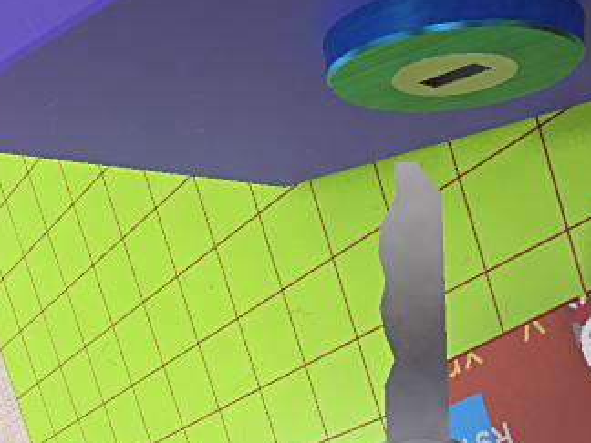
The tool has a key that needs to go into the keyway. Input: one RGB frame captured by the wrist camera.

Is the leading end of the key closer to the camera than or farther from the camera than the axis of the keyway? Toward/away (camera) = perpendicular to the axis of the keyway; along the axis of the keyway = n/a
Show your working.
Tip at [405, 165], keyway at [454, 75]
Gap along the axis ≈ 9.0 mm
Pushed straight in, it lands at [397, 60]
Its miss has a component of 20.8 px closer to the camera
Scale that way ≈ 3.42 px/mm
Offset = 20.8 / 3.42 = 6.1 mm
Final answer: Closer
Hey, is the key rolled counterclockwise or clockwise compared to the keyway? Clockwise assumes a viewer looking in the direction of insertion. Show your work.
Across its tip, its midline runs from [395, 165] to [415, 164]
Matched to the keyway, that would run from [397, 167] to [413, 163]
So it's rolled about 39° clockwise
Final answer: Clockwise
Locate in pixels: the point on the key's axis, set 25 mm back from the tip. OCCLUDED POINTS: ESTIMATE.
[417, 427]
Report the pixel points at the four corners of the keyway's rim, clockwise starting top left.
[417, 82], [474, 62], [491, 68], [435, 87]
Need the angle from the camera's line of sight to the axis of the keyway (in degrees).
74°
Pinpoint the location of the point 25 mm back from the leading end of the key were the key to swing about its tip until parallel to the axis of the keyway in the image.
[425, 426]
